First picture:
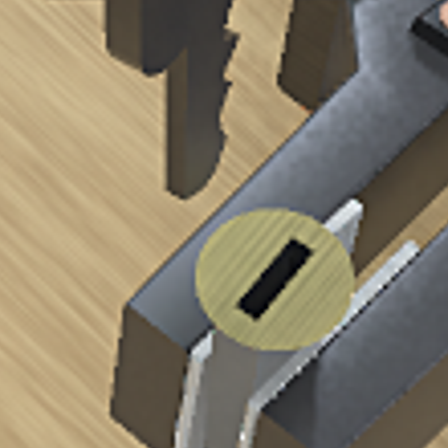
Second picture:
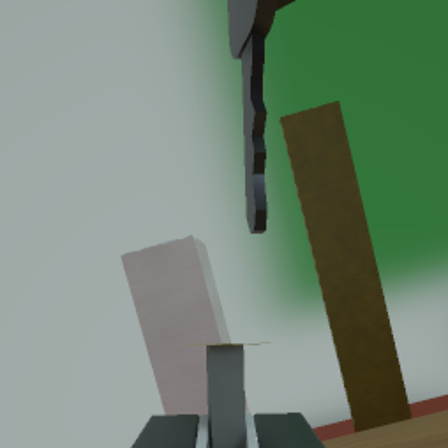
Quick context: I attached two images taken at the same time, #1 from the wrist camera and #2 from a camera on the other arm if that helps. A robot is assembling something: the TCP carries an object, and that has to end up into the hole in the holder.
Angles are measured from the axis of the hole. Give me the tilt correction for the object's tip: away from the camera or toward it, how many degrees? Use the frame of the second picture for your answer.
Away from the camera, 2°
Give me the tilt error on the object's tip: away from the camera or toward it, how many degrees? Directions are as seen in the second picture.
Toward the camera, 2°
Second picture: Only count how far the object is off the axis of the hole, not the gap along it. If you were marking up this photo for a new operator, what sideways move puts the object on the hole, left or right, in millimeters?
Left, 5.7 mm
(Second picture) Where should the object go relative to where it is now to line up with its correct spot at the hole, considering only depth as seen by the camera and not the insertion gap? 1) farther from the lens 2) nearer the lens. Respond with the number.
2
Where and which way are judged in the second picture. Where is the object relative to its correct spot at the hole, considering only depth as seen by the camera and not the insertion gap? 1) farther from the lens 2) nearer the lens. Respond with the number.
1
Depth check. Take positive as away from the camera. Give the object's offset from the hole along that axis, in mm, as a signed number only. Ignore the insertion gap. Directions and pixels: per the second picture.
+4.7
